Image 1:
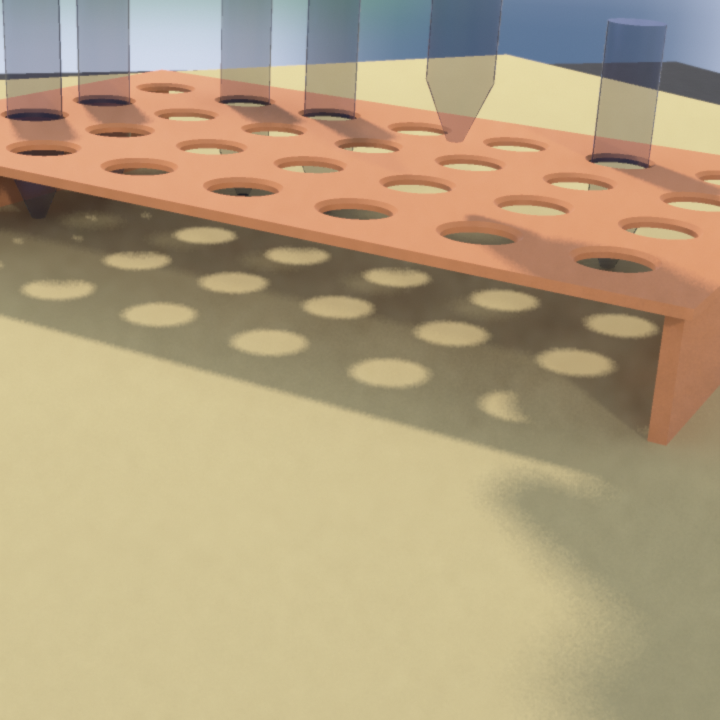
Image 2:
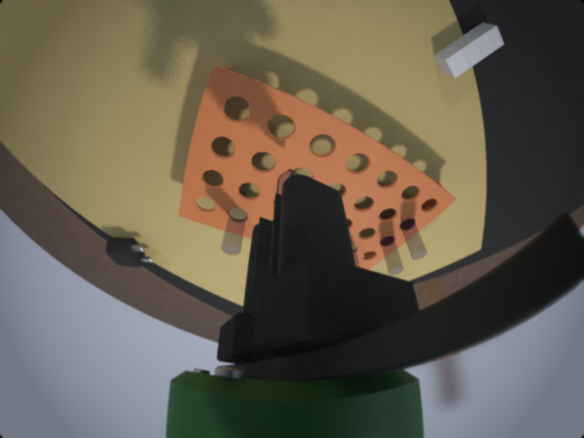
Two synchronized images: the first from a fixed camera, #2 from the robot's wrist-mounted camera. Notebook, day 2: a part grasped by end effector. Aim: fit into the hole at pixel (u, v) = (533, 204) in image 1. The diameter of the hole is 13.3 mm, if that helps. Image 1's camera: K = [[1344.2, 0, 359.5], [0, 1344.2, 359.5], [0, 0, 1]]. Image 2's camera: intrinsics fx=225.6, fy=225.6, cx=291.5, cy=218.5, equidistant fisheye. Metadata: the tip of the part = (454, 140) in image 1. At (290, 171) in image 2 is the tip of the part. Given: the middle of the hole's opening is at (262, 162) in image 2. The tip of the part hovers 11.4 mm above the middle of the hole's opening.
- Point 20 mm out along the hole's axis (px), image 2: (258, 185)
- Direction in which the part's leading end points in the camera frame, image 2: [0.01, -0.67, 0.75]
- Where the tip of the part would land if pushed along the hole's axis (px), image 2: (290, 159)
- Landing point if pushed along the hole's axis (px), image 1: (449, 202)

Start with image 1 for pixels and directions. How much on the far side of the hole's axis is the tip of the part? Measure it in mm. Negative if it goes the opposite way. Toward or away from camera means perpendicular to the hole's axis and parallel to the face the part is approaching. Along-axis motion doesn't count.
-3.0

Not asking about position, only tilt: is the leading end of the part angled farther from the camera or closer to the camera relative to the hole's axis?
Farther
